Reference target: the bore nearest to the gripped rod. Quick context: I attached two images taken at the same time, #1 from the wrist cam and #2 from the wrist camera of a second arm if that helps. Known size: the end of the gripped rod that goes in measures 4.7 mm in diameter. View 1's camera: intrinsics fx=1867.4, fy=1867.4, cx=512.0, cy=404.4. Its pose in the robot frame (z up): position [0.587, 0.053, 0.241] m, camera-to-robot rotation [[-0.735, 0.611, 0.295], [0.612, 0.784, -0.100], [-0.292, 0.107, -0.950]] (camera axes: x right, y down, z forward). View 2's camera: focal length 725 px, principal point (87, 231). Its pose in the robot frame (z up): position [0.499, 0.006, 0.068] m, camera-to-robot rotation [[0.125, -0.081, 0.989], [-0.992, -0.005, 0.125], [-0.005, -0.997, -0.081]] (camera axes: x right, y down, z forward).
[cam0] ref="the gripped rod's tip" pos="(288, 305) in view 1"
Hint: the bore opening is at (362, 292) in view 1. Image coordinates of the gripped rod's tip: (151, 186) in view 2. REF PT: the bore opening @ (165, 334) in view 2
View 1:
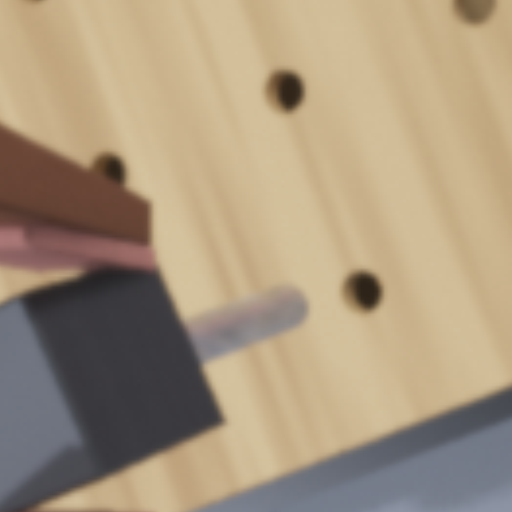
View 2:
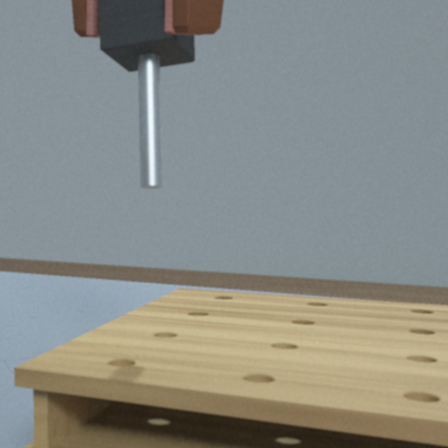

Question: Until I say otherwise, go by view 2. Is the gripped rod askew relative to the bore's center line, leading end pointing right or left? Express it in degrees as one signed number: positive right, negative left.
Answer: 1
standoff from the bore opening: 32.6 mm
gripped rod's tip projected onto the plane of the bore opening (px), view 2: (151, 338)
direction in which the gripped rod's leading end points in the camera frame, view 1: [0.40, -0.24, 0.88]
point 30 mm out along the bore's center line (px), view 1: (255, 306)

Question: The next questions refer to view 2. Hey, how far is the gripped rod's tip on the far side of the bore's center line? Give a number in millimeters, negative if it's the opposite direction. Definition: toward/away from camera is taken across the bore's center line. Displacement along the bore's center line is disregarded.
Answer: -3.9

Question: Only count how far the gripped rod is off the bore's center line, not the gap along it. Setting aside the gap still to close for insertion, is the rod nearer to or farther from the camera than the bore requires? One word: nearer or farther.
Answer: nearer
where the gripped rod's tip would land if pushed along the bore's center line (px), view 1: (400, 290)
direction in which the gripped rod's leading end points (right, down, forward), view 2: [0.01, 0.99, -0.10]
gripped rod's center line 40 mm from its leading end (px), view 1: (44, 398)
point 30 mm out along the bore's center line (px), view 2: (165, 198)

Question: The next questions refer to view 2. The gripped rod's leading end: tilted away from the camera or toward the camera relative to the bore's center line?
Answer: toward

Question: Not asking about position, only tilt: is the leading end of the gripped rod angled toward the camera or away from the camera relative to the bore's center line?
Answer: toward

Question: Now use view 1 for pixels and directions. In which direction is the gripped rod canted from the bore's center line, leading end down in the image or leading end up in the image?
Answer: up
